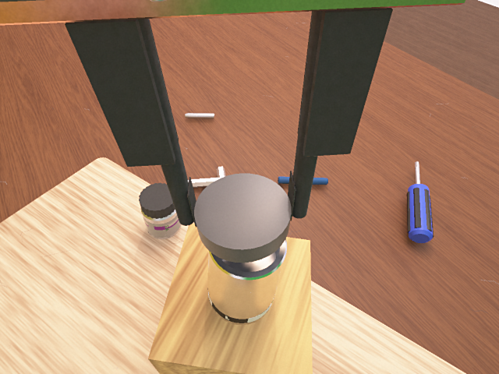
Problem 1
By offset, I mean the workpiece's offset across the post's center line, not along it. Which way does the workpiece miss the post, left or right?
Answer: left
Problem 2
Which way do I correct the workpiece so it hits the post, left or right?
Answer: right
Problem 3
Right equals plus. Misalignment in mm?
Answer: -3.5 mm
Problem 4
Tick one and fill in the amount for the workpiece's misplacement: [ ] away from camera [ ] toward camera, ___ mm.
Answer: Away from camera, 1.9 mm
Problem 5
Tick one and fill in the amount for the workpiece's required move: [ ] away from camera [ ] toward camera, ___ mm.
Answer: Toward camera, 1.9 mm
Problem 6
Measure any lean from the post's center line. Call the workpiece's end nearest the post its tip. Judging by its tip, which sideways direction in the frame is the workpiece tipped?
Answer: Right
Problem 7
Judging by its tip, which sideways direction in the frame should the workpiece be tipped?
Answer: Left
